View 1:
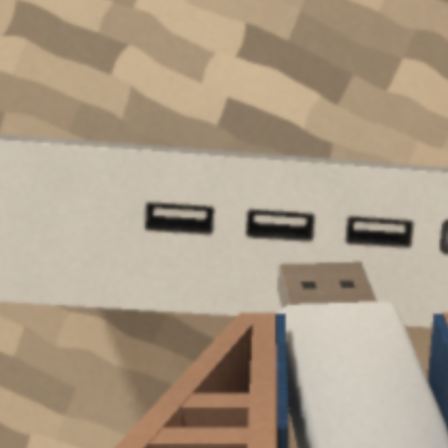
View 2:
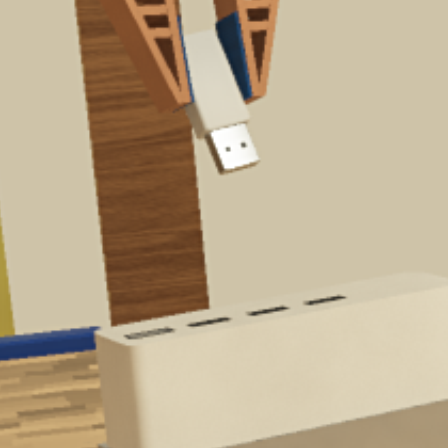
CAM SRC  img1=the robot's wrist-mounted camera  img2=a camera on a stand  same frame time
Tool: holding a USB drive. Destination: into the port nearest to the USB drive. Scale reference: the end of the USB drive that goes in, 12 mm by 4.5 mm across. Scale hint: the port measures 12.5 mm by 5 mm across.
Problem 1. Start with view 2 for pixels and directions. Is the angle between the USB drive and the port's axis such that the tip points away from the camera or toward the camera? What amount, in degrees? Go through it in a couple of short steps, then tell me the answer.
If it were straight, the USB drive would be seen about 82° from end-on
It's seen about 102° from end-on
Its back end leans 102 - 82 = 20° away from the camera, so its tip points toward the camera
Final answer: toward, 20 degrees
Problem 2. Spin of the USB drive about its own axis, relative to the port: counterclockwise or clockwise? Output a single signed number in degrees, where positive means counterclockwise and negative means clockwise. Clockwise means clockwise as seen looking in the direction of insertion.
4
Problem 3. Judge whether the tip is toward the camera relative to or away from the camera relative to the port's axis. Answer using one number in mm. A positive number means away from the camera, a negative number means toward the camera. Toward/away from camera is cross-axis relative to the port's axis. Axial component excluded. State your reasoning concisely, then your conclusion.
Tip at (240, 168), port at (267, 311)
Gap along the axis ≈ 41.9 mm
Pushed straight in, it lands at (253, 311)
Its miss has a component of 1.3 px away from the camera
Scale that way ≈ 0.69 px/mm
Offset = 1.3 / 0.69 = 1.9 mm
Final answer: 1.9
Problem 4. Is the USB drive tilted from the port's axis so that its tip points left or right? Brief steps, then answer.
Tip at (240, 168)
30 mm back along its center line: (201, 72)
If it were straight, that would be at (230, 62)
The difference has a component of 30.2 px left
At about 3.5 px/mm, that's 30.2 / 3.5 = 8.6 mm
Its back end leans asin(8.6 / 30) = 17° that way, so its tip points right
Final answer: right
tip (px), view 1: (319, 275)
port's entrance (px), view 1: (280, 225)
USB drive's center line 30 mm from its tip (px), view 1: (364, 420)
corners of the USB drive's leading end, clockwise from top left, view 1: (278, 263), (362, 260), (358, 286), (276, 289)
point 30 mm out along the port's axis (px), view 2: (258, 209)
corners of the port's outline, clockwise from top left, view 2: (244, 313), (282, 306), (290, 308), (252, 316)
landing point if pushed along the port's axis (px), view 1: (294, 244)
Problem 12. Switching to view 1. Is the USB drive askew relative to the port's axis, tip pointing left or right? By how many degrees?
left, 5 degrees
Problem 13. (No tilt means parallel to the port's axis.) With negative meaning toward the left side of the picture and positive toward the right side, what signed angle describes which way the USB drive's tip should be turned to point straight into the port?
+5°
